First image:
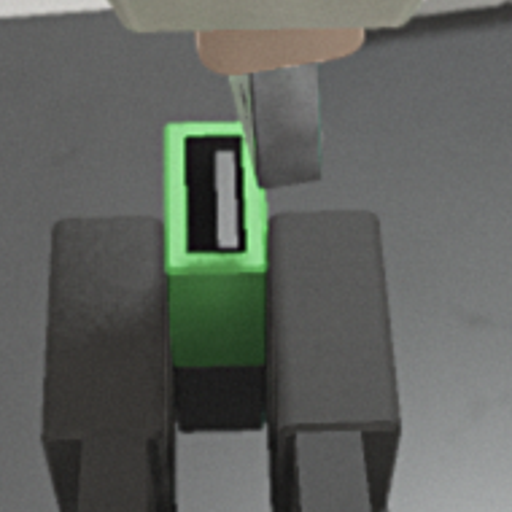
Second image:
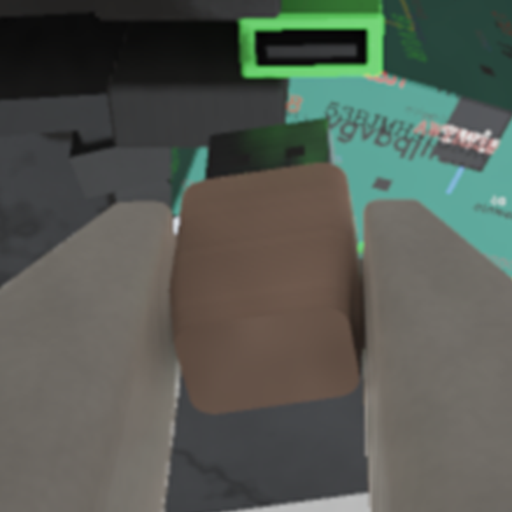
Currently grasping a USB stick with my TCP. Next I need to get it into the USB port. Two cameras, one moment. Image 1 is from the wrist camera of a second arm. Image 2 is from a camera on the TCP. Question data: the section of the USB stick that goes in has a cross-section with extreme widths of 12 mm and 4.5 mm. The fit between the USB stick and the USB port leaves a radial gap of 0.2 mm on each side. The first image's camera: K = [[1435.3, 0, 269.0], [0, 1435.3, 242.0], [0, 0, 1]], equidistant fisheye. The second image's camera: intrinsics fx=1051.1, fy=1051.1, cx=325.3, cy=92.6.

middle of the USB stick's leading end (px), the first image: [273, 125]
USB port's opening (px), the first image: [214, 192]
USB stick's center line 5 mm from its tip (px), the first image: [270, 73]
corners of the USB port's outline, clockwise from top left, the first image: [183, 134], [243, 133], [248, 253], [184, 255]
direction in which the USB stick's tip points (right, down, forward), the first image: [0.04, 0.63, 0.77]
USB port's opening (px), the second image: [311, 47]
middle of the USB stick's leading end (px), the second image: [272, 143]
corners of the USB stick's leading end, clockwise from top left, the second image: [208, 133], [327, 115], [334, 153], [217, 171]
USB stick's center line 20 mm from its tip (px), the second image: [269, 271]
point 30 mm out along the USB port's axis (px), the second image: [310, 228]
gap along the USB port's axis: 11.8 mm
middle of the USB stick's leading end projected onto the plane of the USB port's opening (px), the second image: [275, 81]
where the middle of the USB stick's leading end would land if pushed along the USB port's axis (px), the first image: [271, 230]
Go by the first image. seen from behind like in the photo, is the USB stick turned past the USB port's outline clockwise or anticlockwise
anticlockwise
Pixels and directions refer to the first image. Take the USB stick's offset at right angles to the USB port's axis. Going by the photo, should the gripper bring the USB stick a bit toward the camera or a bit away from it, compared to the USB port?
A bit away from the camera, 3.8 mm.
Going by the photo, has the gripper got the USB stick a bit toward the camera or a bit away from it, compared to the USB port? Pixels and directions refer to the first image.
A bit toward the camera, 3.8 mm.
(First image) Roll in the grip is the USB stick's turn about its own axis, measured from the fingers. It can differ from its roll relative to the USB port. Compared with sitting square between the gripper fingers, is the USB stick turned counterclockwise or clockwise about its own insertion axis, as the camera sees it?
Counterclockwise
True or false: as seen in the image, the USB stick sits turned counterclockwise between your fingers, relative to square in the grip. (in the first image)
True
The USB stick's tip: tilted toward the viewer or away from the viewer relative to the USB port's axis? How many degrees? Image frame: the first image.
toward, 1 degree
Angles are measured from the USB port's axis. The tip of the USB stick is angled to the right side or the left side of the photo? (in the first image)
It is angled to the right side.
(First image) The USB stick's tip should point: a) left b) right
a
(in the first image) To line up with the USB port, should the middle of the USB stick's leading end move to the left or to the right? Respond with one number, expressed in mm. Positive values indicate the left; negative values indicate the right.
4.3
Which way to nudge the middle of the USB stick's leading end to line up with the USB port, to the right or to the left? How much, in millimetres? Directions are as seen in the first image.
left, 4.3 mm
